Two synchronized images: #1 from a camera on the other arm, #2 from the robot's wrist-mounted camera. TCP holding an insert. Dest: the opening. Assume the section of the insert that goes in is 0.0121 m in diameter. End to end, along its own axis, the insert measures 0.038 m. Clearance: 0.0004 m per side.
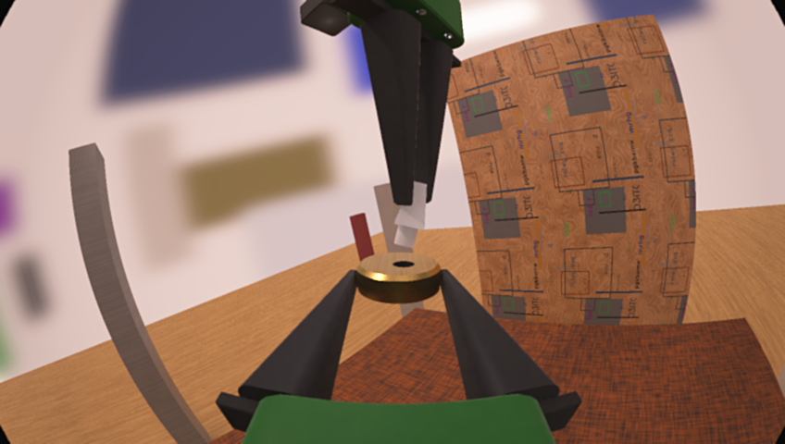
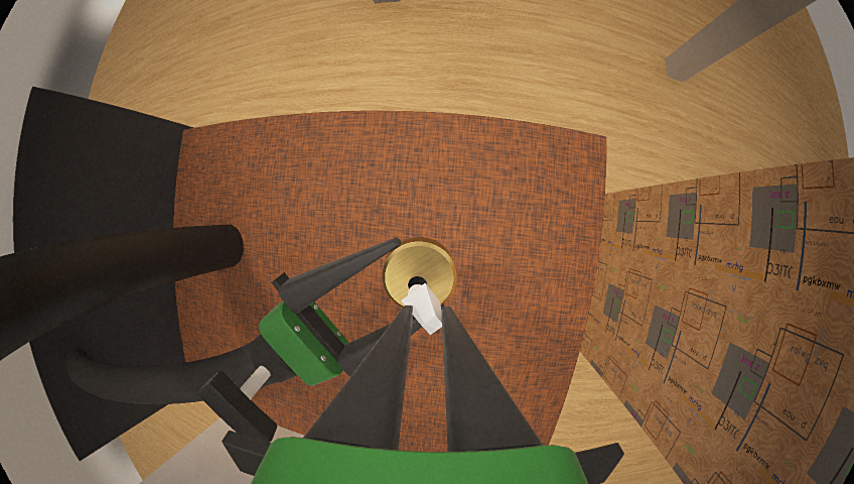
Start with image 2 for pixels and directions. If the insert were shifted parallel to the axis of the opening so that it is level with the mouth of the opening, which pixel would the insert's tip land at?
(417, 285)

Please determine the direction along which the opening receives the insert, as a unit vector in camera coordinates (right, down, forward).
[0.01, -0.26, 0.97]

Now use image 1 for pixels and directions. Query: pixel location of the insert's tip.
(403, 245)

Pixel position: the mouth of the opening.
(403, 264)

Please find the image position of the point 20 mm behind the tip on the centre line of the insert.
(411, 213)

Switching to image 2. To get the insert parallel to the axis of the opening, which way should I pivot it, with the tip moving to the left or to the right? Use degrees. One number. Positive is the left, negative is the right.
-17

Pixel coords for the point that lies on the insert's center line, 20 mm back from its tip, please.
(424, 308)

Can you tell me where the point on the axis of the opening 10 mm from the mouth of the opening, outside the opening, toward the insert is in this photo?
(416, 290)

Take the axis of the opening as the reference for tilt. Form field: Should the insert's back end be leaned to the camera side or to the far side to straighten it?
The back end should be leaned 4° to the camera side.

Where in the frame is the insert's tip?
(416, 292)

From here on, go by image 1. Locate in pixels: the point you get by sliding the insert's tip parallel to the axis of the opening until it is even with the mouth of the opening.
(403, 264)

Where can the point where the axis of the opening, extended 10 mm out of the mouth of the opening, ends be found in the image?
(403, 248)

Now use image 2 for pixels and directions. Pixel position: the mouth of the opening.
(417, 285)
